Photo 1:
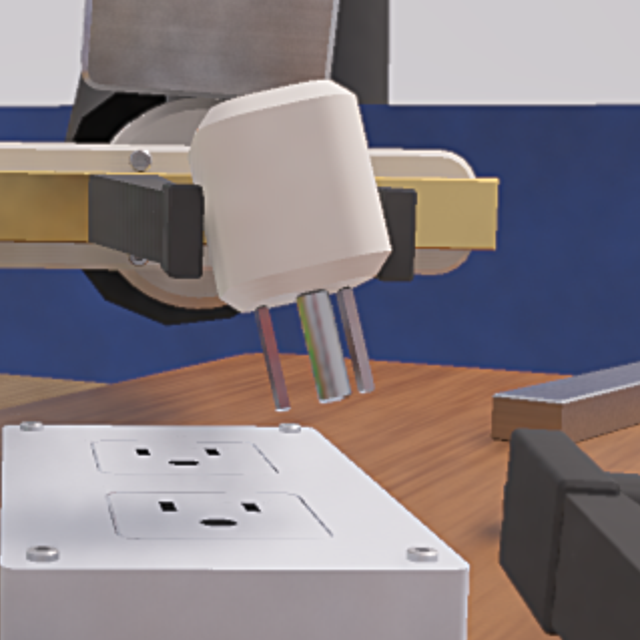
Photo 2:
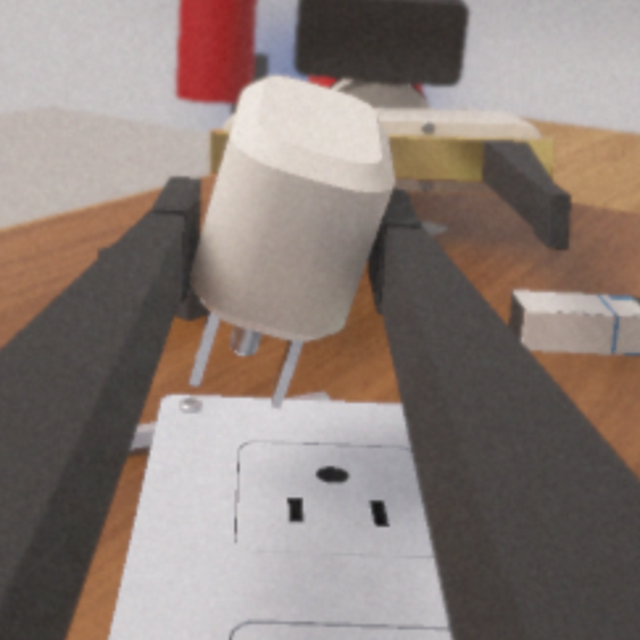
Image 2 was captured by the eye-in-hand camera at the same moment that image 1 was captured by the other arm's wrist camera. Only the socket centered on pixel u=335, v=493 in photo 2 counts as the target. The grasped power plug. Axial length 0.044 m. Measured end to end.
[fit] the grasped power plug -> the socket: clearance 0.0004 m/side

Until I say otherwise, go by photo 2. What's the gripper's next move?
Tilt the grasped power plug's back end 13° to the left and 9° away from the viewer, pivoting on its tip. Turn it 2° anticlockwise, as seen from its back end. Shift the grasped power plug 16 mm to the right and 4 mm toward the viewer. Then push it straight in.
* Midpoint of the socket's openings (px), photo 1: [213, 514]
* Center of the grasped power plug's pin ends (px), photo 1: [330, 401]
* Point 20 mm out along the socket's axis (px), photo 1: [216, 381]
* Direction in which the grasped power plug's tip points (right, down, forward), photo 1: [0.22, 0.98, -0.04]
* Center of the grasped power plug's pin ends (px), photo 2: [238, 368]
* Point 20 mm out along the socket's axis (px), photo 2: [343, 373]
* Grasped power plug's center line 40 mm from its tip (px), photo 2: [312, 139]
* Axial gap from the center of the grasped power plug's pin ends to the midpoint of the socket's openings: 18 mm
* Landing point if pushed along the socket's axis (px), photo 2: [233, 473]
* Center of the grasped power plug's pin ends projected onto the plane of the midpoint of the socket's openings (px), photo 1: [326, 522]
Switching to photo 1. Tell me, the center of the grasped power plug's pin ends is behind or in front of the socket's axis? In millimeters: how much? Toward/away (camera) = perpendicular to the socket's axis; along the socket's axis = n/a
In front, 3 mm
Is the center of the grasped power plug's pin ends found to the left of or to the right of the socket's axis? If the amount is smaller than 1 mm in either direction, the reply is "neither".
Right
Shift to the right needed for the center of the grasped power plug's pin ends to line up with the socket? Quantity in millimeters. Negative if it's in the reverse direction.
-17
